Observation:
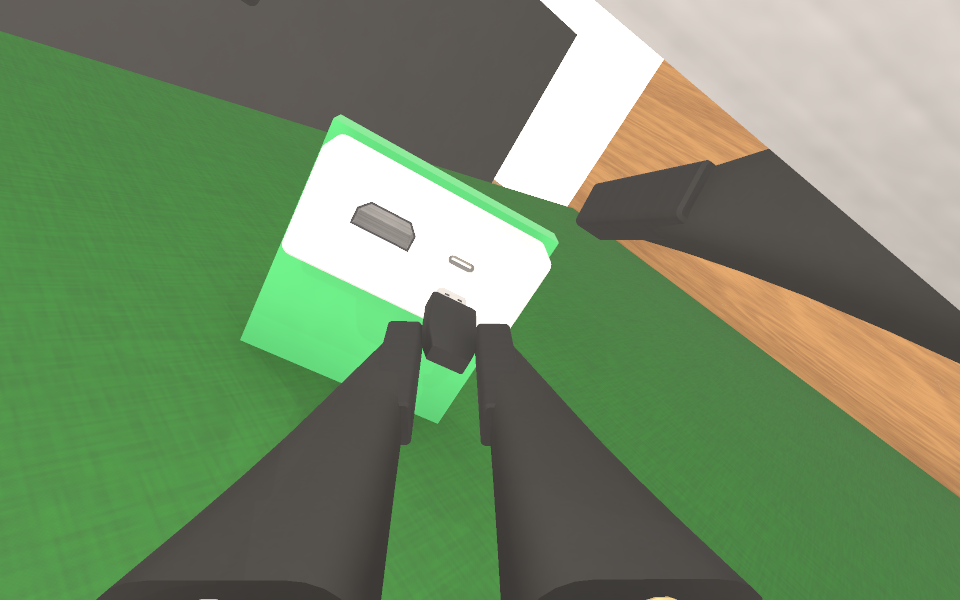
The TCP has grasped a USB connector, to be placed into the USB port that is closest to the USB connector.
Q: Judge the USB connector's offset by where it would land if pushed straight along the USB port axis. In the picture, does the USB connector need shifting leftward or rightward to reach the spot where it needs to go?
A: It needs shifting rightward.
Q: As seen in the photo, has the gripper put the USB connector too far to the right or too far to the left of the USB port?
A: It has put it too far to the left.
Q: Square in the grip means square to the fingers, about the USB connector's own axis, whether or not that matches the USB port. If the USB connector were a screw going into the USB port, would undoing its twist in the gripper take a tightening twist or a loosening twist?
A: It would take a loosening twist of 26 degrees.
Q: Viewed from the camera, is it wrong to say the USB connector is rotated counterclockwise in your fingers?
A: Yes
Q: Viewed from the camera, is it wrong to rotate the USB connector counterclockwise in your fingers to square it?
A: No
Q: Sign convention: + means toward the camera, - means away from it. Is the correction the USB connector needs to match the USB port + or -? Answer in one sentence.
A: The correction is -.
